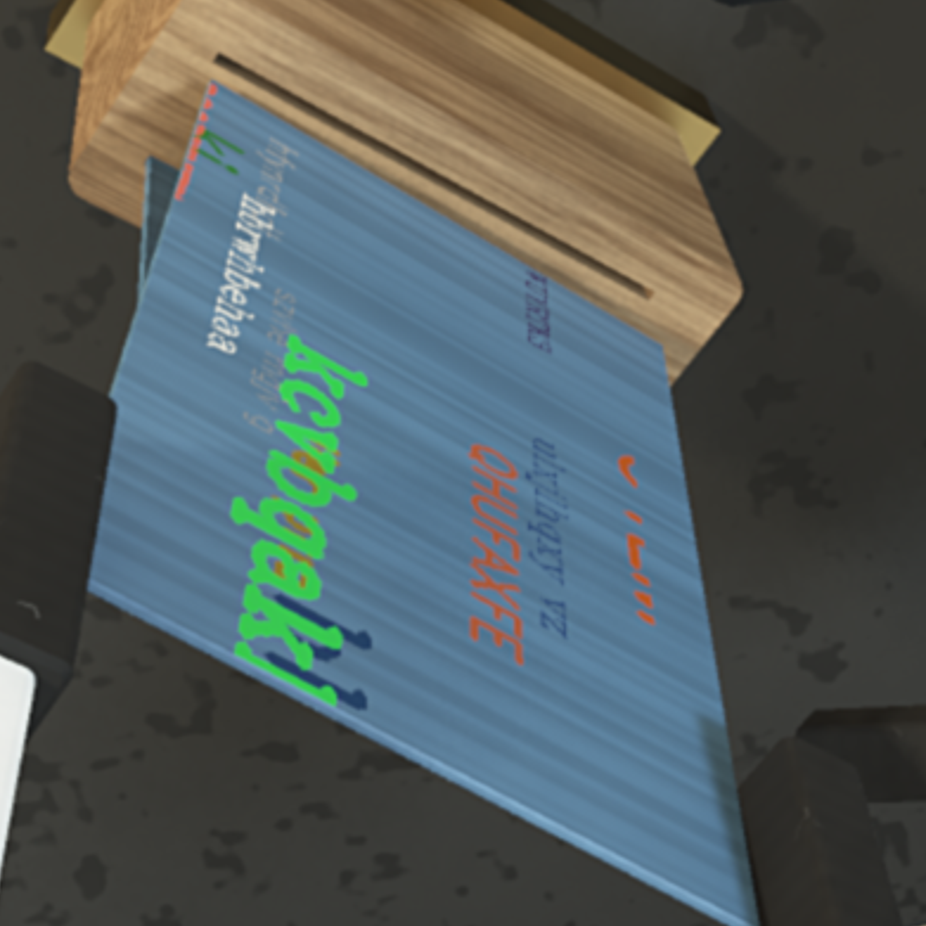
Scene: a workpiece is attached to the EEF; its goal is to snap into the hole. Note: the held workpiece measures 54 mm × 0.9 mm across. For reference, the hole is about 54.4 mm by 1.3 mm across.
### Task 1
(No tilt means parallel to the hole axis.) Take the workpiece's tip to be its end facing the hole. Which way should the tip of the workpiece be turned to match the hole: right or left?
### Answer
Left
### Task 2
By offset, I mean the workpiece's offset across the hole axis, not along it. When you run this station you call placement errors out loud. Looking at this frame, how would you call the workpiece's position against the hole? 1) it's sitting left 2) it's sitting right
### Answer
1
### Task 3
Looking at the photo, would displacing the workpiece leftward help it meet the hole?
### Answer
No
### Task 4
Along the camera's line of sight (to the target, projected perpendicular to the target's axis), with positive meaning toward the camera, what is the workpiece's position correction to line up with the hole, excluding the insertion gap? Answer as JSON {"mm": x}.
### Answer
{"mm": 0.9}
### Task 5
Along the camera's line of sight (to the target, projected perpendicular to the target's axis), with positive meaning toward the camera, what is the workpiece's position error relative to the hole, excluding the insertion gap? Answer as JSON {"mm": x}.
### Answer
{"mm": -0.9}
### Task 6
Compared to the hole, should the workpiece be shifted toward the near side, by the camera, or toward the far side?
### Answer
Toward the near side, 0.9 mm.
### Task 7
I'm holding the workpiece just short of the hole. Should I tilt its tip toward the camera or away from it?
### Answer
Toward the camera.
